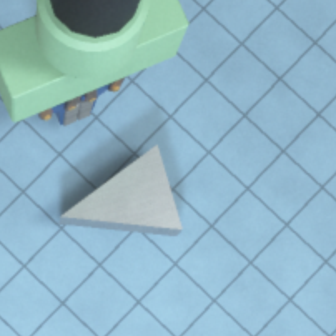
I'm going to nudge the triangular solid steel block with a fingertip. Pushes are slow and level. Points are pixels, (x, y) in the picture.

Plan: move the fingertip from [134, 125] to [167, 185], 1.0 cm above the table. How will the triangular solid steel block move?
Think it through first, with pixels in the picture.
In the picture, it goes mostly down.
The center of mass is at [131, 200].
The push's line passes right of the center of mass.
Pushing down, right of the center of mass, turns it clockwise.
Answer: It slides, and turns clockwise by about 40° (seen from above).
